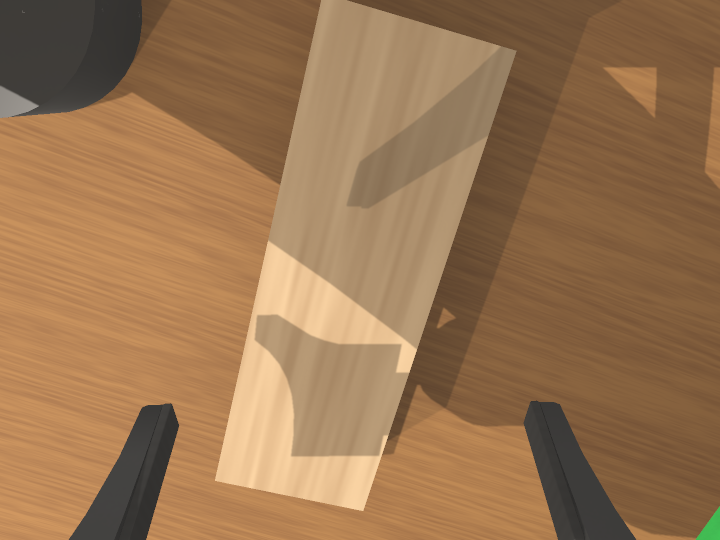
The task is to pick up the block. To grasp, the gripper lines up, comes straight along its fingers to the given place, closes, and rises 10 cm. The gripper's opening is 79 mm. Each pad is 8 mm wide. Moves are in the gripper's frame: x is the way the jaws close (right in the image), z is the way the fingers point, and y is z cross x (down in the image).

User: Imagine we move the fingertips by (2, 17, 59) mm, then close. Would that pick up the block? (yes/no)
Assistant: yes
